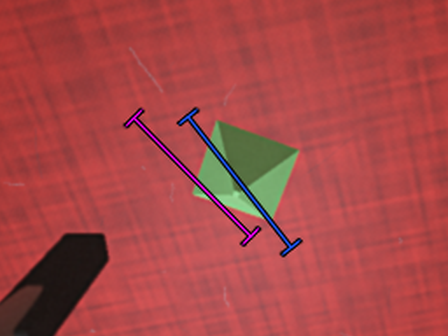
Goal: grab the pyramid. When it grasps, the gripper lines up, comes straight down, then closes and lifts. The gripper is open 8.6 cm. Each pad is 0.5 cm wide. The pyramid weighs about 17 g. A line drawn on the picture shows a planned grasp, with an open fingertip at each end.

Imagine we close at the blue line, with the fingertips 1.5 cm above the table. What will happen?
It slips out of the fingers as they lift.
